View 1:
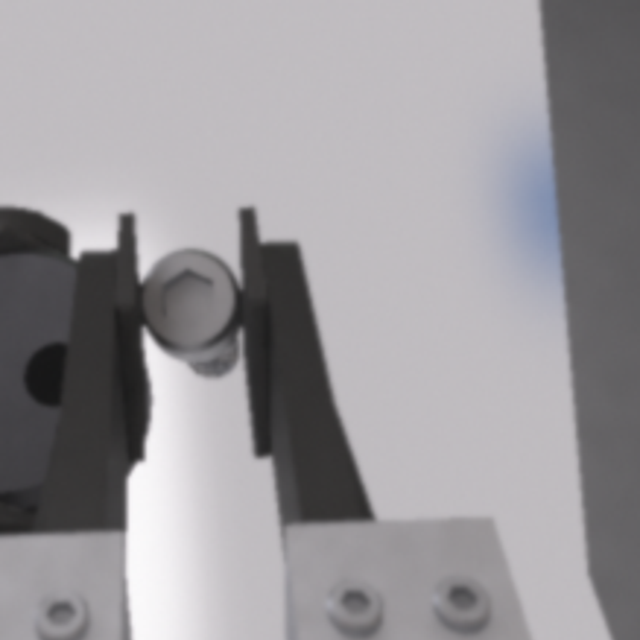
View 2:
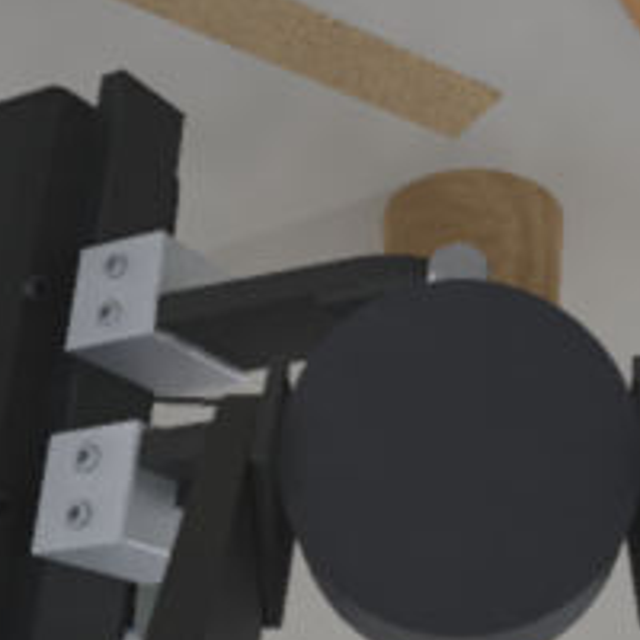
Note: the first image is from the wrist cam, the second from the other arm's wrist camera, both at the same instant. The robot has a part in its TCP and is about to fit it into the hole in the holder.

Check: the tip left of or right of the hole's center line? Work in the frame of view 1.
right

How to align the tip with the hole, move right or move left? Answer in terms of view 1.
left

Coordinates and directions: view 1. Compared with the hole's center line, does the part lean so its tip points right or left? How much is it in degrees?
right, 5°

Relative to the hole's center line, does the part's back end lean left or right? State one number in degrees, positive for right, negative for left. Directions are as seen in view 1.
-5

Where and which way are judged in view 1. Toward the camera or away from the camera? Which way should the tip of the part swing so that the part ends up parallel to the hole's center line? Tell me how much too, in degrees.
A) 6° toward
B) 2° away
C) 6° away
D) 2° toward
A

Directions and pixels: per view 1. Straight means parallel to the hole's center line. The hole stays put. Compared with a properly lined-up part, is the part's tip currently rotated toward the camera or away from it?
The tip is rotated 6° away from the camera.
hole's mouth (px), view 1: [55, 374]
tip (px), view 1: [212, 350]
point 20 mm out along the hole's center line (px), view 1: [29, 318]
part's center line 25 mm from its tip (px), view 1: [190, 303]
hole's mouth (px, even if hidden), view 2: [446, 437]
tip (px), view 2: [460, 269]
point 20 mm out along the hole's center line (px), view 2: [447, 490]
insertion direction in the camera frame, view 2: [0.00, -0.56, -0.83]
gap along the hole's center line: 1 mm
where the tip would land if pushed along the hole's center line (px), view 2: [460, 266]
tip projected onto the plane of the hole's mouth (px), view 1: [213, 352]
